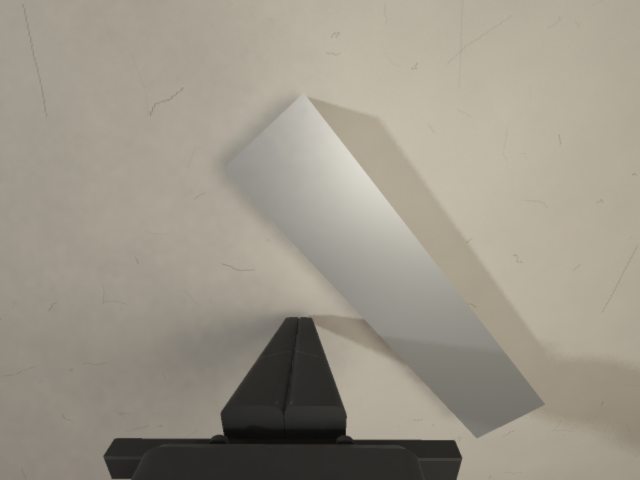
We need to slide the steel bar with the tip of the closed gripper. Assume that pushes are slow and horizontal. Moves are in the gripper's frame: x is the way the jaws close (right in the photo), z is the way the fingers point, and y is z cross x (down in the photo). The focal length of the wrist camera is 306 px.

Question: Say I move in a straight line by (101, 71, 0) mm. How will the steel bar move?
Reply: It slides along with almost no turn.

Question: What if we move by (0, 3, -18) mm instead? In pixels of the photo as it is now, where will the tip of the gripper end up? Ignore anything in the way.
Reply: (296, 351)

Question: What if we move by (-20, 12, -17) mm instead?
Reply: (252, 364)

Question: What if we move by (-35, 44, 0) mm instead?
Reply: (236, 387)

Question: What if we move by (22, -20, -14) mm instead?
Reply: (348, 302)
